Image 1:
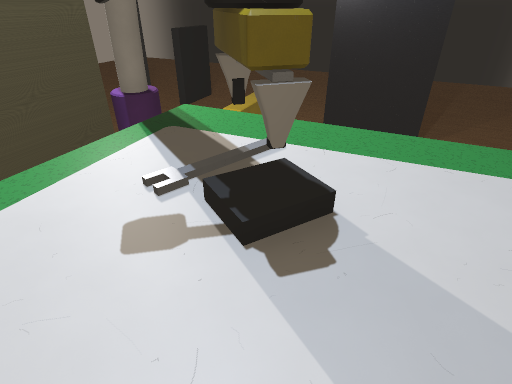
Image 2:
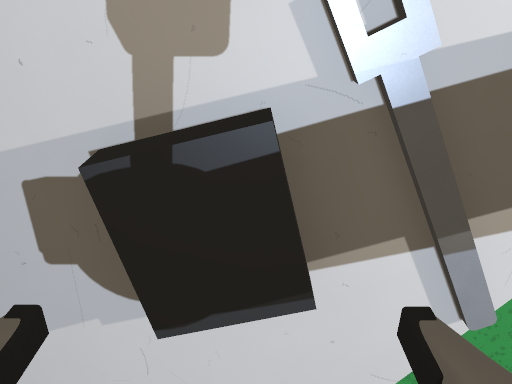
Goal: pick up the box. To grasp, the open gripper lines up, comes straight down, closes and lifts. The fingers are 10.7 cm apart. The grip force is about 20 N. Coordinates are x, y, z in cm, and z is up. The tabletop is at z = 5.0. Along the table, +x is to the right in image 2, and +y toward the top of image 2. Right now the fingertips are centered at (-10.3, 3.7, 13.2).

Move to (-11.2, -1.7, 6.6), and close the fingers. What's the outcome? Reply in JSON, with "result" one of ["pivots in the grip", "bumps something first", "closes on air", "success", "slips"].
{"result": "slips"}

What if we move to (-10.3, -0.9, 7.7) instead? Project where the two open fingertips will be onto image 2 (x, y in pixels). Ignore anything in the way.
(122, 312) and (347, 313)

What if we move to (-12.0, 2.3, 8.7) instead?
(63, 269) and (316, 270)

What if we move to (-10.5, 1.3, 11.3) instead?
(78, 331) and (366, 333)
